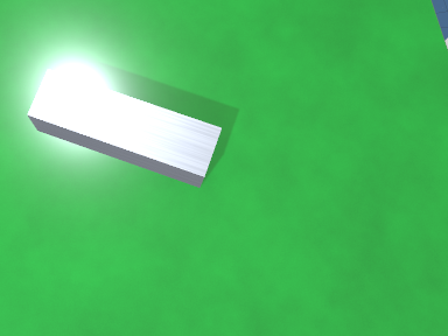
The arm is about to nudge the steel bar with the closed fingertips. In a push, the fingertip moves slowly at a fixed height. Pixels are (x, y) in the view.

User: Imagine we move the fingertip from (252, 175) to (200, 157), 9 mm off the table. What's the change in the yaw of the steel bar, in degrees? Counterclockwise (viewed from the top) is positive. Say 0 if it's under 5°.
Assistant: 0
